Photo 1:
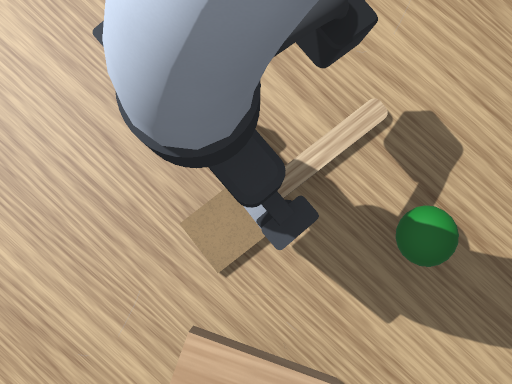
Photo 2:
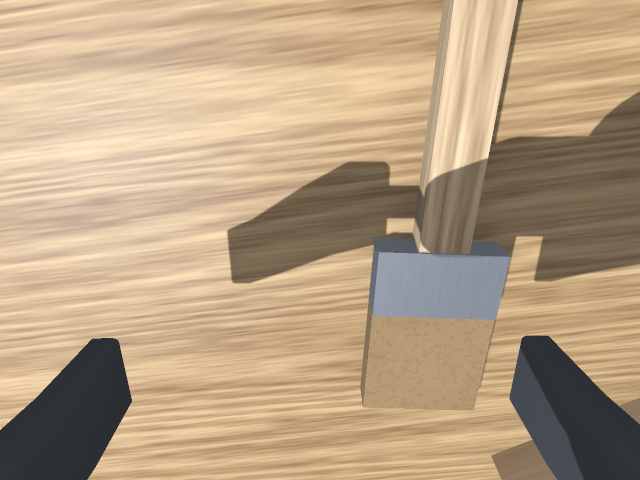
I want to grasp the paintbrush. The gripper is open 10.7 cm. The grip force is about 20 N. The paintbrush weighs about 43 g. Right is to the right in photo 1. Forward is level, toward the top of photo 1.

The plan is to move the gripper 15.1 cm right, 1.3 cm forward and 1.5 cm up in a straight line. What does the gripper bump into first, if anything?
Nothing
